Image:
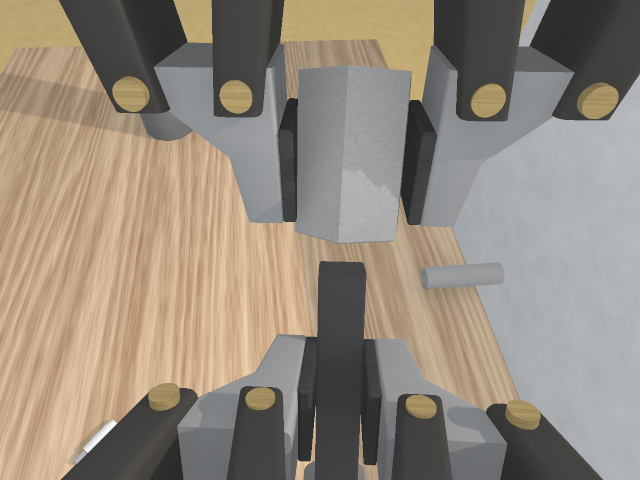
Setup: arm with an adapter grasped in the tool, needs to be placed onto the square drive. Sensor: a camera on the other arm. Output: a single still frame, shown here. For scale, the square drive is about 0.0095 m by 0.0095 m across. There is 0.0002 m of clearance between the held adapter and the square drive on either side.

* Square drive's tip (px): [341, 267]
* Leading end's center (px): [347, 230]
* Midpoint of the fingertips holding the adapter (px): [350, 201]
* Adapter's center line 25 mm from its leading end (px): [356, 95]
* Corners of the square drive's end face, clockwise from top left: [319, 261], [363, 262], [366, 274], [318, 272]
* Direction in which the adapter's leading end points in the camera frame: [-0.04, 0.96, 0.26]
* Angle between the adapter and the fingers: 23 degrees
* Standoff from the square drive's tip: 0.0083 m
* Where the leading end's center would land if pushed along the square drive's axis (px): [346, 271]

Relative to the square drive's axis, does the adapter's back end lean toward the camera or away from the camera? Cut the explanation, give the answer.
Toward

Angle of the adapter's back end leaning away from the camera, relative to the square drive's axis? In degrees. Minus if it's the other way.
-4

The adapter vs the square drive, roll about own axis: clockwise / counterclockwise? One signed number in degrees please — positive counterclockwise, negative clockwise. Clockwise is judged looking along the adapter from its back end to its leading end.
-11

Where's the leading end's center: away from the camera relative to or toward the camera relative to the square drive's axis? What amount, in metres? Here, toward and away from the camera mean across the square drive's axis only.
Toward, 0.0031 m

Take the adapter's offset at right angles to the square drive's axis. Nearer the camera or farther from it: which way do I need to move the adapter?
Farther from it.

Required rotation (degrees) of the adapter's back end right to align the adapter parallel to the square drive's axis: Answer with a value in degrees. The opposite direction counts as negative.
-2

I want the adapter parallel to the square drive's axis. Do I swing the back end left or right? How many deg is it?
Left, 2 degrees
